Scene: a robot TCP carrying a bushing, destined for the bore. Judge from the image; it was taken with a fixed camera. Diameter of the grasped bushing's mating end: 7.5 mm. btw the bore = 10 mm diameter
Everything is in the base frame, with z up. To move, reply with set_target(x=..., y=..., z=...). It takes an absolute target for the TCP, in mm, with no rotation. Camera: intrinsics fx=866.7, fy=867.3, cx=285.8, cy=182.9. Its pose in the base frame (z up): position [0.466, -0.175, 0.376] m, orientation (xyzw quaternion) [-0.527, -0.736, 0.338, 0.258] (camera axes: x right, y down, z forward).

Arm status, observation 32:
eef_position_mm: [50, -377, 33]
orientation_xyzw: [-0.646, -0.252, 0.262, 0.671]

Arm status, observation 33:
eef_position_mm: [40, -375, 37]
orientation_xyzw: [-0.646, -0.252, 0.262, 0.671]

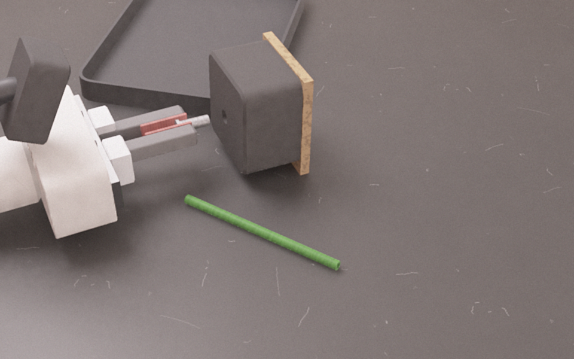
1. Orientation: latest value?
[-0.646, -0.252, 0.262, 0.671]
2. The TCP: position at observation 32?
[50, -377, 33]
